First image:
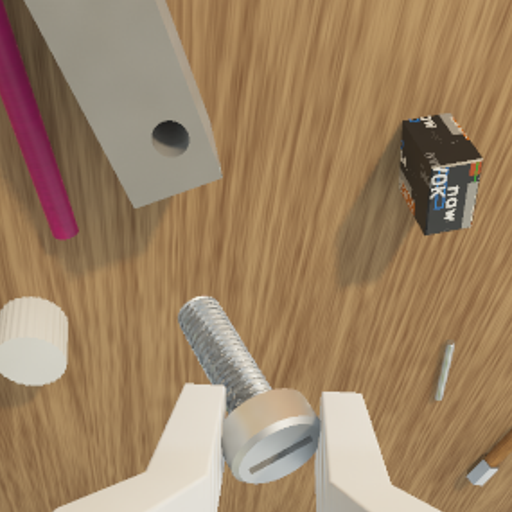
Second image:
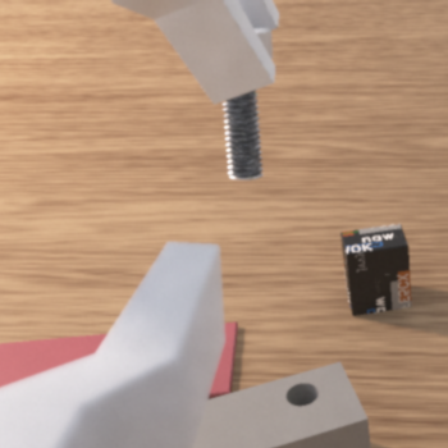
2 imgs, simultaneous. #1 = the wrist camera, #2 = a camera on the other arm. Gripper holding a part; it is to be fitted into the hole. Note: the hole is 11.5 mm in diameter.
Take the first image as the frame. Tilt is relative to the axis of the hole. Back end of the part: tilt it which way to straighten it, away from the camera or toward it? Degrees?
Toward the camera, 4.3°
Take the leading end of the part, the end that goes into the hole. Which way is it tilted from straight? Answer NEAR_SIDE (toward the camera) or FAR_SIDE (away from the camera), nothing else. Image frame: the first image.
NEAR_SIDE
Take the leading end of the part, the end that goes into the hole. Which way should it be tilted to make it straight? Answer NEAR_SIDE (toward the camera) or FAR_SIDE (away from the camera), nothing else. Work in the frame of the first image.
FAR_SIDE
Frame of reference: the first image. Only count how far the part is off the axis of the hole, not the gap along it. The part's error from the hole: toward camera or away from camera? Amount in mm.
Toward camera, 5.6 mm.
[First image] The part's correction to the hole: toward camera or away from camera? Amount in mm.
Away from camera, 5.6 mm.
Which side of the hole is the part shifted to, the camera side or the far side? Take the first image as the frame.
The camera side, 5.6 mm.
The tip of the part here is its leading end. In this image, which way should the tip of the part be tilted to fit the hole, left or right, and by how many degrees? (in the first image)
Right, 16.2 degrees
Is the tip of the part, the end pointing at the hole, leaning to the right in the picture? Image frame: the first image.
No
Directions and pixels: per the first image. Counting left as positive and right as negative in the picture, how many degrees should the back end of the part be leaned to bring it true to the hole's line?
16.2°
